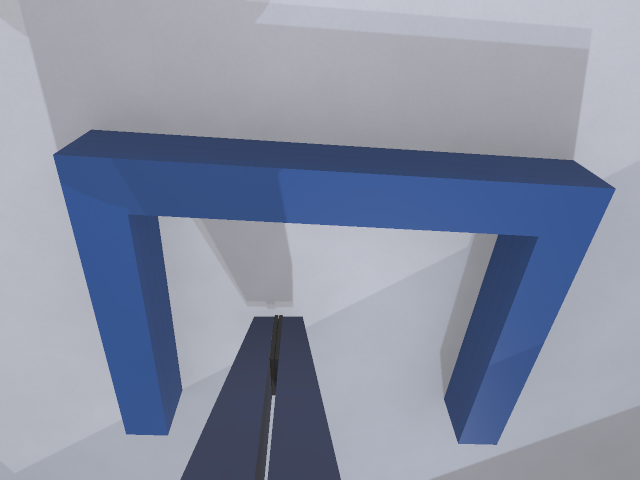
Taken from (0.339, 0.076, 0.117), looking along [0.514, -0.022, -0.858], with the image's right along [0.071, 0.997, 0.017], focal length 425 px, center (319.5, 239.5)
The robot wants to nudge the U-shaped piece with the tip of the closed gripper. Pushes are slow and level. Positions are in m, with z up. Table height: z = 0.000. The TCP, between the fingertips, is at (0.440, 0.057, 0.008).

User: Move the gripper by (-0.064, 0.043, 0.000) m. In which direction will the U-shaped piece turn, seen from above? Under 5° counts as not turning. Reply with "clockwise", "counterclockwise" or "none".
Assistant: none
